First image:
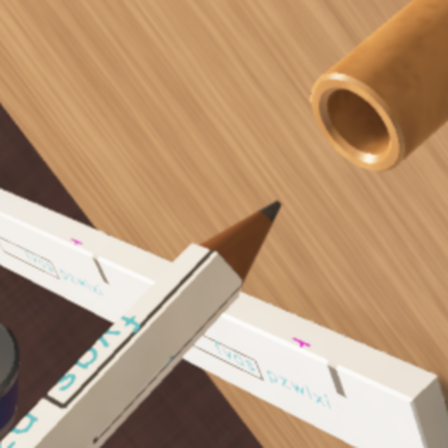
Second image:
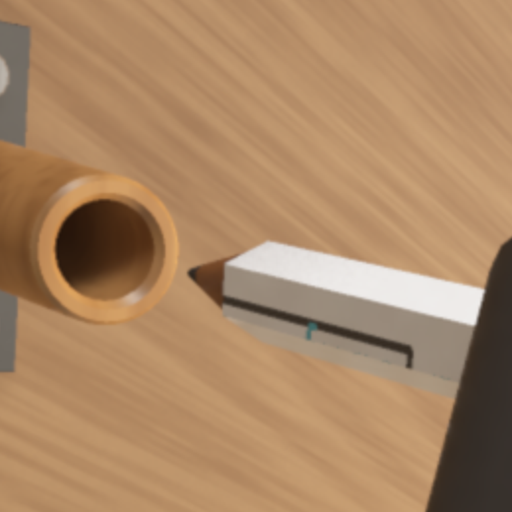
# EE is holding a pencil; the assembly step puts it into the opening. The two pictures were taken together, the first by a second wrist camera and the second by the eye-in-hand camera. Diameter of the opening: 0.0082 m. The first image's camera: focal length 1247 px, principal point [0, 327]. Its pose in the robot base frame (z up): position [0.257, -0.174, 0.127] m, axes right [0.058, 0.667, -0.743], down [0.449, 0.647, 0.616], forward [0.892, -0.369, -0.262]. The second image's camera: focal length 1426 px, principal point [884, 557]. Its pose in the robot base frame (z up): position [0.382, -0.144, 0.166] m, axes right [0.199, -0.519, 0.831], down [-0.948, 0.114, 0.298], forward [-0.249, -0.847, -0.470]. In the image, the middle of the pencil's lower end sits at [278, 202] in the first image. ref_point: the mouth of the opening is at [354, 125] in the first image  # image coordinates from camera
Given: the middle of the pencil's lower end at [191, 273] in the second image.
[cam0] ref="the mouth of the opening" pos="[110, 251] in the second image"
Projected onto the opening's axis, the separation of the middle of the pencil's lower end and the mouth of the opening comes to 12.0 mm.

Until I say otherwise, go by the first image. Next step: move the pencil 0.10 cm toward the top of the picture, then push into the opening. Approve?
No. Swing the pencil's rear end 5° toward the top of the picture, pivoting on its leading end. Then make that move, and push it straight in.
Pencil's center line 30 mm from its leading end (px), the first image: [80, 413]
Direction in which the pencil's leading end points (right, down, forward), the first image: [0.68, -0.69, 0.24]
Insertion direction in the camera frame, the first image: [0.74, -0.62, 0.26]
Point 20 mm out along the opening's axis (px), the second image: [266, 305]
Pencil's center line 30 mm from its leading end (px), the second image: [440, 337]
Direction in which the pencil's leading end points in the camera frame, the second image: [-0.80, -0.25, 0.55]
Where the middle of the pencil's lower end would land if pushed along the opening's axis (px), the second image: [100, 242]
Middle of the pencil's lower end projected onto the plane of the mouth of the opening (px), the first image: [358, 134]
